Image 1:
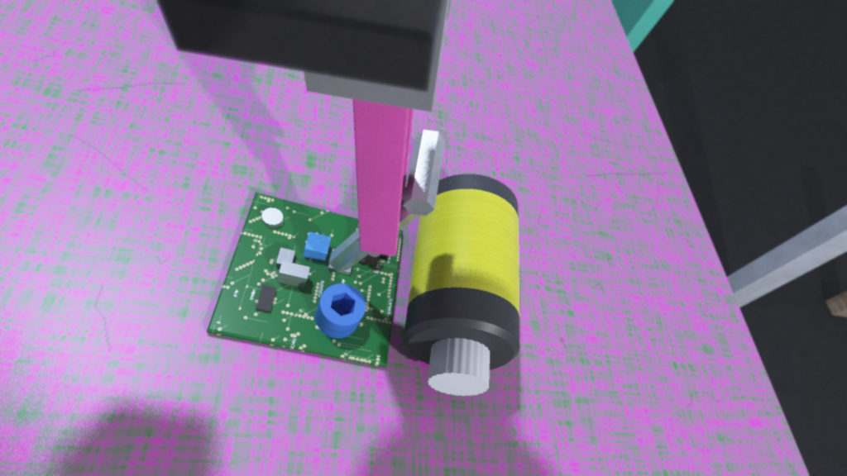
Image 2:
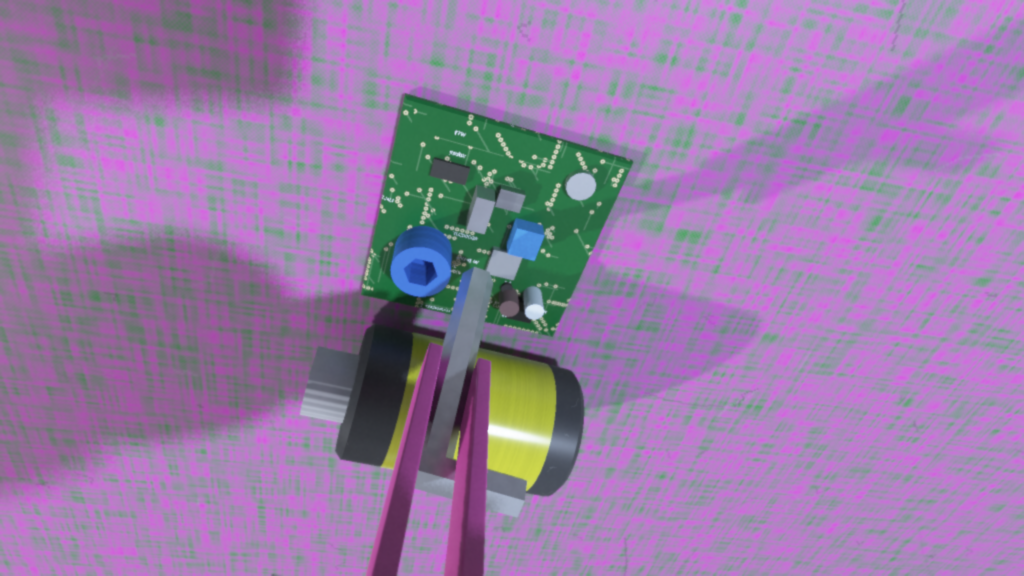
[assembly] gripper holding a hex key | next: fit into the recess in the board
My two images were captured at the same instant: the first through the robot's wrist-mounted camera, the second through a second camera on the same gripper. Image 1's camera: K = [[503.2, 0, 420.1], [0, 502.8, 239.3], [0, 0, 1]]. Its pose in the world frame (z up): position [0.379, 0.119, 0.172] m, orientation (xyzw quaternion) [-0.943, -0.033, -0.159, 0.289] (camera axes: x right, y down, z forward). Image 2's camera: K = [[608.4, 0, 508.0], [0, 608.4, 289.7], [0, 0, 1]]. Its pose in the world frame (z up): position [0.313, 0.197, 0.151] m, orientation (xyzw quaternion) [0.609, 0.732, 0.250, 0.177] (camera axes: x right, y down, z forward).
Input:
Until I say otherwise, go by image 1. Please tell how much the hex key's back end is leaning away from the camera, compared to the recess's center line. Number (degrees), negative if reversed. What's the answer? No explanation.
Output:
-5

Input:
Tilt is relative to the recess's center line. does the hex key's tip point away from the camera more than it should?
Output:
yes

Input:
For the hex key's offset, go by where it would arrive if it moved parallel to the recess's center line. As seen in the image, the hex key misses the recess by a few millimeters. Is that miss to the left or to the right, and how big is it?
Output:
To the left, 7.2 mm

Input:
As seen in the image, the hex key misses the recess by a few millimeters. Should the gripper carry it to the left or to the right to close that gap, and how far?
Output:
To the right, 7.2 mm

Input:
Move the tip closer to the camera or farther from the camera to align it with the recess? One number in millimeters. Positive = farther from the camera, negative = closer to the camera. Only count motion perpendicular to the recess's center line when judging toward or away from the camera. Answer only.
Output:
-13.8

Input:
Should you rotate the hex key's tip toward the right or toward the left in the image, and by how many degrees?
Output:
Toward the right, 15°
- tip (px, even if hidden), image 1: (338, 261)
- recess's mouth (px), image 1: (343, 304)
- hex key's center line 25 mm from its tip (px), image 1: (369, 236)
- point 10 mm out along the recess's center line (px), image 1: (349, 291)
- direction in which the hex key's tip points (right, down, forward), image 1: [-0.52, 0.36, 0.77]
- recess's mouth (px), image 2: (420, 272)
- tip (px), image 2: (478, 277)
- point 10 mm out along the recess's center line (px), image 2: (417, 294)
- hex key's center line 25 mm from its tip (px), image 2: (459, 350)
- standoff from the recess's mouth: 2.7 mm
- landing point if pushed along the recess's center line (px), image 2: (478, 271)
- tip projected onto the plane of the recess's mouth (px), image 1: (337, 265)

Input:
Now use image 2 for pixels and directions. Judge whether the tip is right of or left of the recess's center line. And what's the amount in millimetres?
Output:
15.4 mm right
